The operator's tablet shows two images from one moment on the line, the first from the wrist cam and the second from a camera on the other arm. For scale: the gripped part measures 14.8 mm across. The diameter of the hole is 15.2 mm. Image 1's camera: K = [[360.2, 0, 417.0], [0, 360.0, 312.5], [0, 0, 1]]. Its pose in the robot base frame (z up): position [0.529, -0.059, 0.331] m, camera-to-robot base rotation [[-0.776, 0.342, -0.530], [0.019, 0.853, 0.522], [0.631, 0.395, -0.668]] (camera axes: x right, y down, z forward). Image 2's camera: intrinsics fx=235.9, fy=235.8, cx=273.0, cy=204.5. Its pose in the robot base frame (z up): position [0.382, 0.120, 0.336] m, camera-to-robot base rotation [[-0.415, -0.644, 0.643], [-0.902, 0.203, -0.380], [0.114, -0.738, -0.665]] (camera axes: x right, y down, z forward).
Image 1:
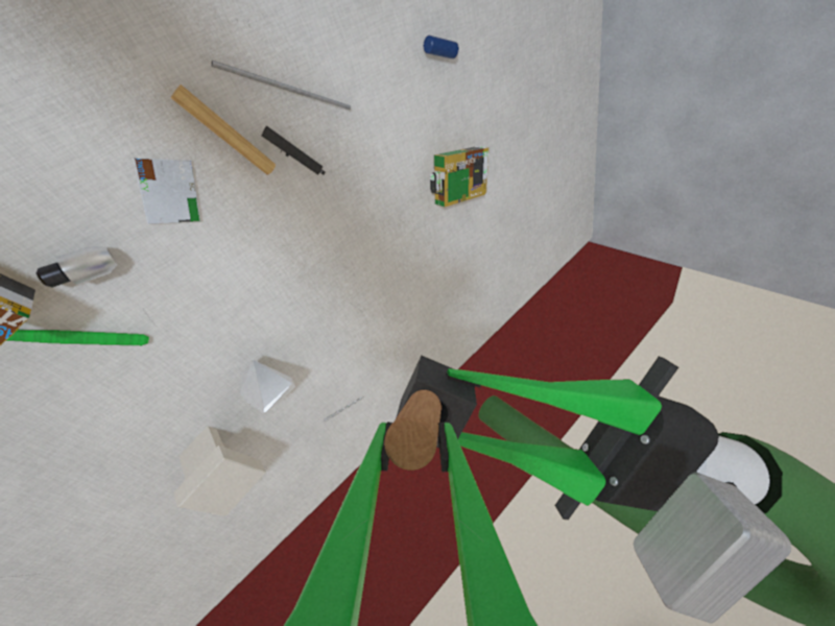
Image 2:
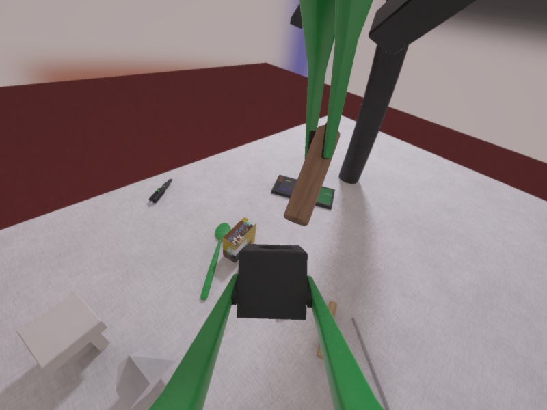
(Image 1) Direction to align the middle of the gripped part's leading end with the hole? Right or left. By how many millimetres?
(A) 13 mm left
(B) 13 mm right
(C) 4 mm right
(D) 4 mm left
C

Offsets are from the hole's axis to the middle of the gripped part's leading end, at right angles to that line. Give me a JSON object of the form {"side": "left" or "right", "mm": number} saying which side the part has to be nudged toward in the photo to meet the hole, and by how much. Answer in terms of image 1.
{"side": "right", "mm": 4}

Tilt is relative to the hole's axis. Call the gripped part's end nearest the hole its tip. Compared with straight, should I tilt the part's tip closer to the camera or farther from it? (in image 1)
Closer to the camera.

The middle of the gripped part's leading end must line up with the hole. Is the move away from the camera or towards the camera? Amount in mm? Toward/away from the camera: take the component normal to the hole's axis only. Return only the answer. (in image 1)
Away, 13 mm

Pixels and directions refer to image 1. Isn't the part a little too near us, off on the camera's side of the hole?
Yes

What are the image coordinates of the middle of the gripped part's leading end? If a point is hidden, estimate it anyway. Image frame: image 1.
[424, 406]

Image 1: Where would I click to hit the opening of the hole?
[432, 414]

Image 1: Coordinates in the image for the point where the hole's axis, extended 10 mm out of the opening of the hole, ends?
[431, 426]

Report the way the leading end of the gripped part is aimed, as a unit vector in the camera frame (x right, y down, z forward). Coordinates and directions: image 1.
[0.09, 0.08, 0.99]

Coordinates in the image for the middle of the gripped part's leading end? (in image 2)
[295, 221]

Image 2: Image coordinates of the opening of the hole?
[275, 247]

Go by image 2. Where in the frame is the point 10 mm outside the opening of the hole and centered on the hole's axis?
[276, 228]

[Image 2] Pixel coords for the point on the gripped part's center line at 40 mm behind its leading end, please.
[318, 159]

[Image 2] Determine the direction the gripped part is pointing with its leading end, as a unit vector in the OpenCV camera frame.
[-0.36, 0.91, -0.20]

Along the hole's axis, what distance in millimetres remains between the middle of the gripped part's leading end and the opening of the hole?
14 mm

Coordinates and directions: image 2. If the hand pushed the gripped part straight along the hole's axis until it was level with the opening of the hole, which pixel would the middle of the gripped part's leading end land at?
[294, 246]

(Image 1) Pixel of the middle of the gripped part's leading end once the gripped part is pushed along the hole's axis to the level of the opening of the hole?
[426, 391]

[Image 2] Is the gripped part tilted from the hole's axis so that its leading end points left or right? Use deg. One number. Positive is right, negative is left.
-19

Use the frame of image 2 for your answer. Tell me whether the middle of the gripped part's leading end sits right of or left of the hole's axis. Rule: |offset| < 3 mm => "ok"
Right

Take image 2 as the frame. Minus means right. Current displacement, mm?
-10 mm
